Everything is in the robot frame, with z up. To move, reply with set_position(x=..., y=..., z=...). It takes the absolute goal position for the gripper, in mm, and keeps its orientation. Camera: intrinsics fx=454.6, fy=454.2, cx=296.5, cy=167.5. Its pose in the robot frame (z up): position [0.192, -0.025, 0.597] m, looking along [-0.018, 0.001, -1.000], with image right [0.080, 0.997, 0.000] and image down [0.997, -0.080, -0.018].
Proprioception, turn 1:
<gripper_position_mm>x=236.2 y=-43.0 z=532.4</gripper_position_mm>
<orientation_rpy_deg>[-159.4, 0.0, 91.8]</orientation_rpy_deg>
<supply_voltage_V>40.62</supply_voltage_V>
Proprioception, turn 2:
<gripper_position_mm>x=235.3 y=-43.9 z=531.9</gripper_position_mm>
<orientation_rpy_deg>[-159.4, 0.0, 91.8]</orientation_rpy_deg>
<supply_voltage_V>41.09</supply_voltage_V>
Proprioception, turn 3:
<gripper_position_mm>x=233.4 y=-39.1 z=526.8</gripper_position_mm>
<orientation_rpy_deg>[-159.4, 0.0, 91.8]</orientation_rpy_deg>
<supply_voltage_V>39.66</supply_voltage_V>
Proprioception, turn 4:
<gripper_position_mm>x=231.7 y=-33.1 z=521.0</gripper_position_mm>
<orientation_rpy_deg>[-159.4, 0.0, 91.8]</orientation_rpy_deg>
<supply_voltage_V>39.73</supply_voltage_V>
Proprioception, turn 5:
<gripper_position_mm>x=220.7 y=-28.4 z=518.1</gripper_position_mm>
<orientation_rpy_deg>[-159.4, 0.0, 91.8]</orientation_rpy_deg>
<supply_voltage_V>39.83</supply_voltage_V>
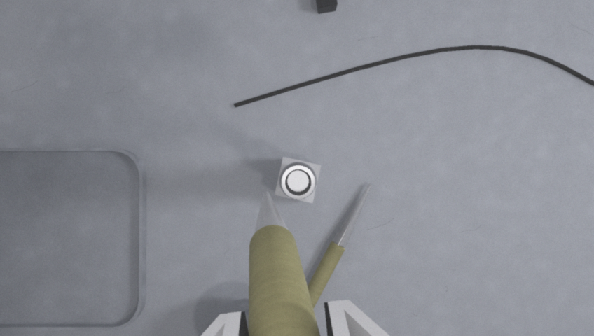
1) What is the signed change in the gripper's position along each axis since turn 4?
x=-11.0 y=4.7 z=-2.9
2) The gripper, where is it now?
x=220.7 y=-28.4 z=518.1
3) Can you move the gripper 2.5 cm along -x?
set_position(x=195.7, y=-28.4, z=518.1)
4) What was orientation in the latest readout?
[-159.4, 0.0, 91.8]
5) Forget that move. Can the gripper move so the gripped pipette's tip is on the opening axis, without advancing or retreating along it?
set_position(x=217.5, y=-15.8, z=518.1)
